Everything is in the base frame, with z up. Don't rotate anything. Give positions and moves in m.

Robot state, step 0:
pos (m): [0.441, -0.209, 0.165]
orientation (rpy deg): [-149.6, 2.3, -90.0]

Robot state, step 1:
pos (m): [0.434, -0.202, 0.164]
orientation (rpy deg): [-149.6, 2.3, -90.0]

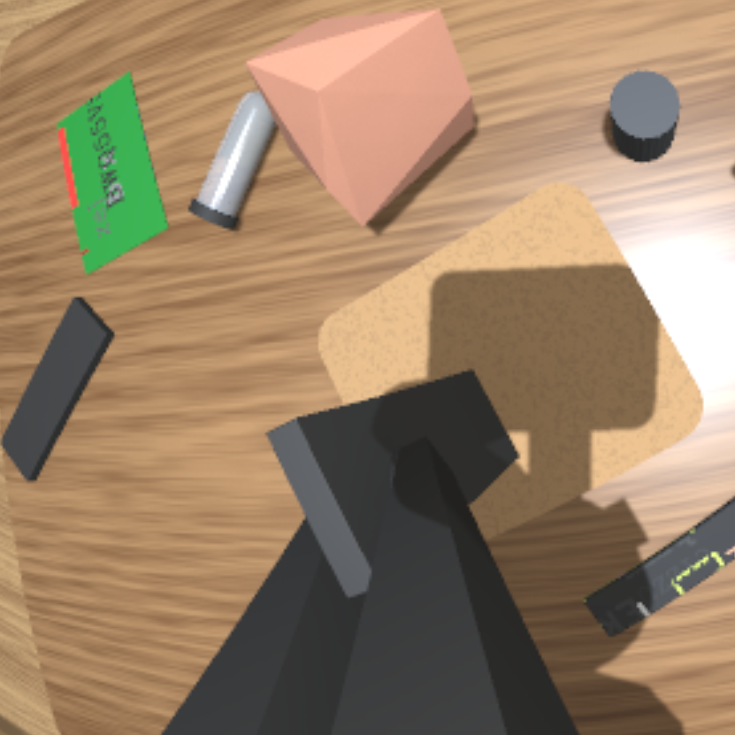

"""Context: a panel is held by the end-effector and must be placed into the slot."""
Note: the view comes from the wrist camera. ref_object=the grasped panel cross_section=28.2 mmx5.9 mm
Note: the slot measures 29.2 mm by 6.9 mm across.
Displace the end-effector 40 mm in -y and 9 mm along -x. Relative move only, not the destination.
[-0.009, -0.040, 0.000]

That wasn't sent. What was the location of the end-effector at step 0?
[0.441, -0.209, 0.165]

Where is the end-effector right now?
[0.434, -0.202, 0.164]
